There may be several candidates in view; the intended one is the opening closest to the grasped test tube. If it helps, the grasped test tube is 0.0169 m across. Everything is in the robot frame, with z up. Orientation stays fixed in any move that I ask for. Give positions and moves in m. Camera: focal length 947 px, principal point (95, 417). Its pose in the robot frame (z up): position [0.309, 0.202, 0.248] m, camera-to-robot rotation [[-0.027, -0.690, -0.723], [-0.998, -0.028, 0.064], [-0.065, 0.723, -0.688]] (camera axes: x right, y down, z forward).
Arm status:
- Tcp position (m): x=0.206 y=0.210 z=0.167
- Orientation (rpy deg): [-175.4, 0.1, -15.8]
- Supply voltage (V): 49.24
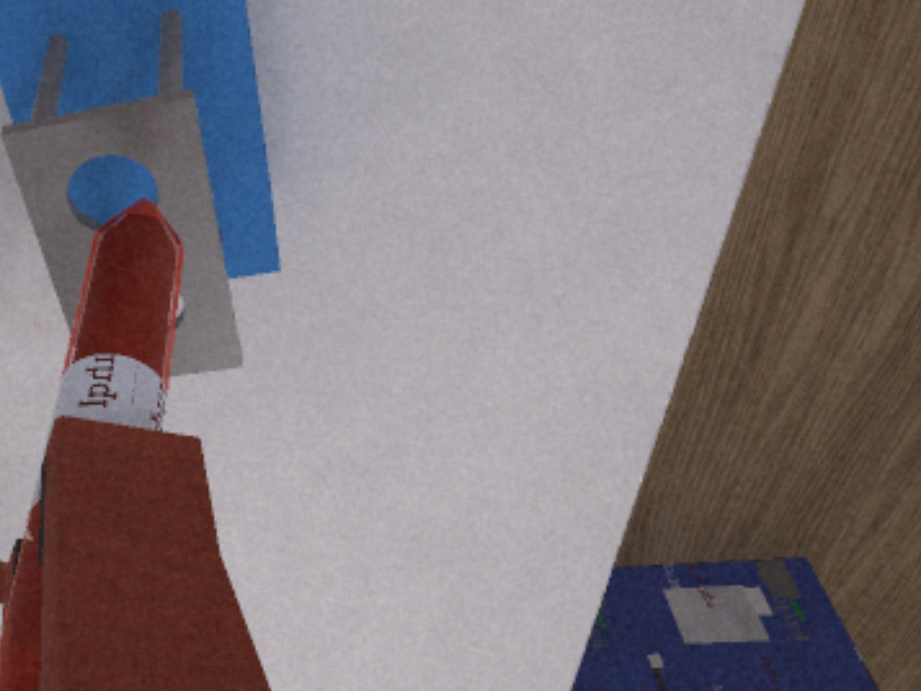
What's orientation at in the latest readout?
[-175.4, 0.1, -15.8]
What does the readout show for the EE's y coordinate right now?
0.210
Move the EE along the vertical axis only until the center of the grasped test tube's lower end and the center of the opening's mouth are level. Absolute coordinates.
x=0.206 y=0.210 z=0.159
